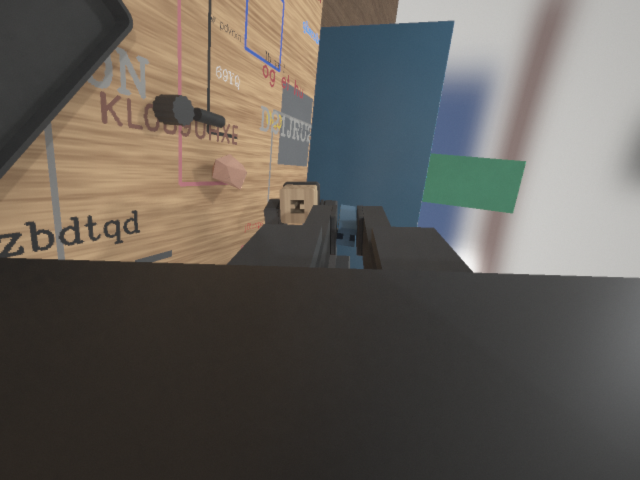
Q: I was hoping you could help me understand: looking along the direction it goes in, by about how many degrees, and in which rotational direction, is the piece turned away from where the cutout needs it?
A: 7.6° clockwise

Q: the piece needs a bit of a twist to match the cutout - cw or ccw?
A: ccw

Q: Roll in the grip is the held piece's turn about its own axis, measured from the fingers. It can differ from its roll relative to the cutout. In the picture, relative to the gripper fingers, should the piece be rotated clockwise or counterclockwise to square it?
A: It should be rotated counterclockwise.

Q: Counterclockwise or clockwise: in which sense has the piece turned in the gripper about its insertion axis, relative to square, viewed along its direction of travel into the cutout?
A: Clockwise

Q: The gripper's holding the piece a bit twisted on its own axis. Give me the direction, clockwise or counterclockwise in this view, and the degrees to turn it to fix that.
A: Counterclockwise, 7.6°

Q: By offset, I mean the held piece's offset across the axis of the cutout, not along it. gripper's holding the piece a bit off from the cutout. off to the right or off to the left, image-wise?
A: to the right

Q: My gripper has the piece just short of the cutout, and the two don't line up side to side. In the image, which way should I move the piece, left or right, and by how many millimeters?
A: Left, 32 mm
